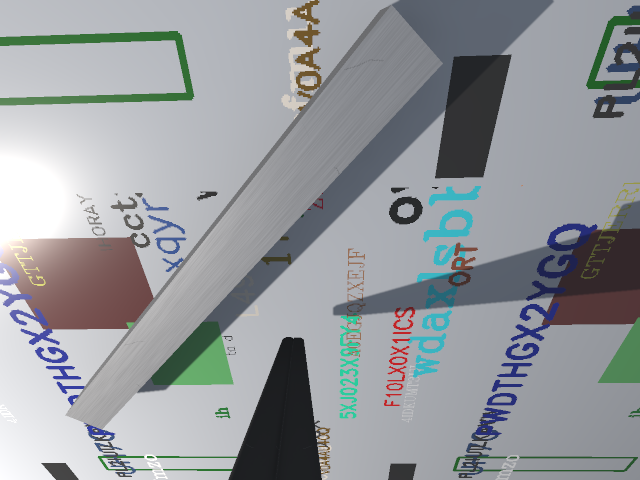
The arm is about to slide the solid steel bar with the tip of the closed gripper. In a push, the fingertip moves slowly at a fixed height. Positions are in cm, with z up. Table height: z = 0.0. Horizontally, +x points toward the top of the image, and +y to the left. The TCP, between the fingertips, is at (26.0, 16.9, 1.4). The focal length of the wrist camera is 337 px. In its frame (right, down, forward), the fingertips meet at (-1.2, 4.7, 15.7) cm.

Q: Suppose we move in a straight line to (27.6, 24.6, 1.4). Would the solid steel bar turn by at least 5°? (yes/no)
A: yes
